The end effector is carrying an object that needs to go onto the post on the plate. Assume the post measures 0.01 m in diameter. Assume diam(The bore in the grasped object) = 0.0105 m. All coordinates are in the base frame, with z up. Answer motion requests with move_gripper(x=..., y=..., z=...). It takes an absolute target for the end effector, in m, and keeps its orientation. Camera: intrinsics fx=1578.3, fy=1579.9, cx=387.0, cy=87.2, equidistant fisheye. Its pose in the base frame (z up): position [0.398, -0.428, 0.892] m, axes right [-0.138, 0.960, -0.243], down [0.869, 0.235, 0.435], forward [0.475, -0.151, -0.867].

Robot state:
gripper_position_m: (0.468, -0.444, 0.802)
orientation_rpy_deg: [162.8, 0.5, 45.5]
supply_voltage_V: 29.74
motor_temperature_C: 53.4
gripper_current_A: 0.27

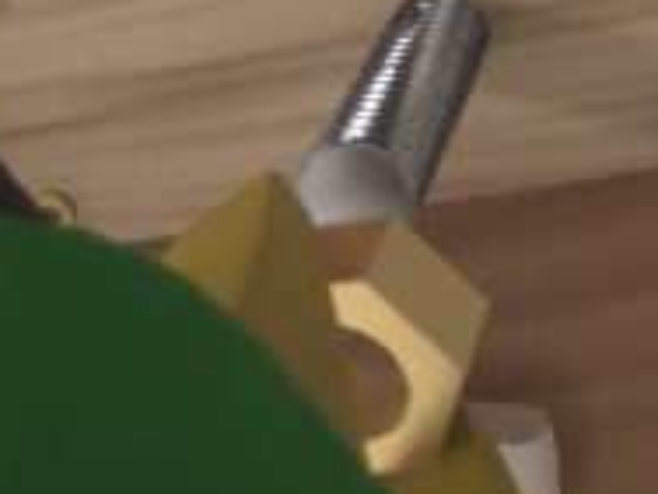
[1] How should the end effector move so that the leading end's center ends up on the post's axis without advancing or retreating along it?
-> move_gripper(x=0.465, y=-0.448, z=0.802)

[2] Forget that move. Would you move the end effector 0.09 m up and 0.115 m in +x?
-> move_gripper(x=0.583, y=-0.444, z=0.892)
